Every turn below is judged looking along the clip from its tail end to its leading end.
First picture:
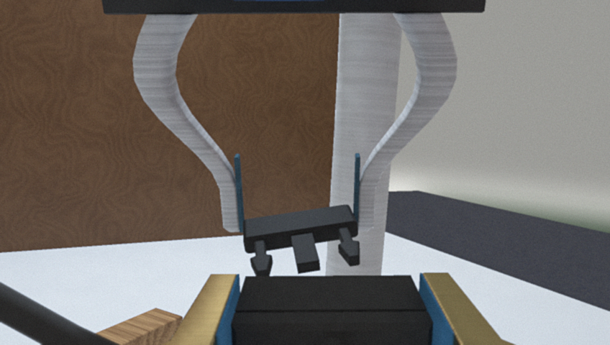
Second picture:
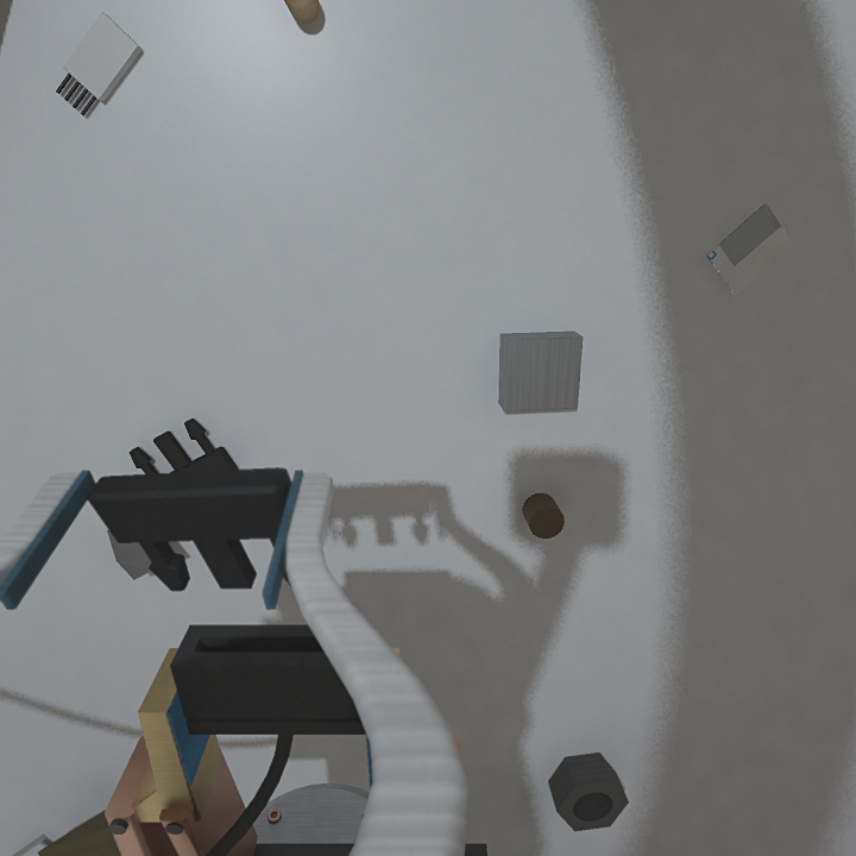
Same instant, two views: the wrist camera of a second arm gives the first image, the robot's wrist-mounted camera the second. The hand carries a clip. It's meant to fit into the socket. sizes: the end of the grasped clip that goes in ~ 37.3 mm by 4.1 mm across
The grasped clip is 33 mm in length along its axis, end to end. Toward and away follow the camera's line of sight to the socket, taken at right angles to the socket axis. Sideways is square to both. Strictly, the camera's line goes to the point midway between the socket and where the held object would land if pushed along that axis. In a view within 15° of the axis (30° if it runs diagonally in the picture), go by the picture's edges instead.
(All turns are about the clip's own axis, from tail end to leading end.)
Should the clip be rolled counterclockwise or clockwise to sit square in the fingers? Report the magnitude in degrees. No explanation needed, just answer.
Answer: 5 degrees counterclockwise
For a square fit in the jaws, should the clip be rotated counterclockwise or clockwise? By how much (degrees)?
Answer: 5 degrees counterclockwise
